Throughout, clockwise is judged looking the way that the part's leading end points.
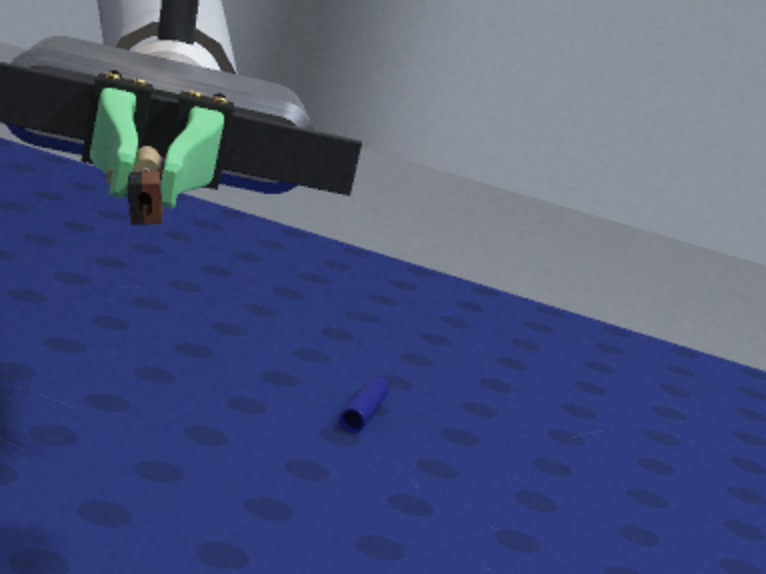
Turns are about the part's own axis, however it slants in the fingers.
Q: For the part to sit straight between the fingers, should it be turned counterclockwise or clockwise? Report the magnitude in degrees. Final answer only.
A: 14° counterclockwise
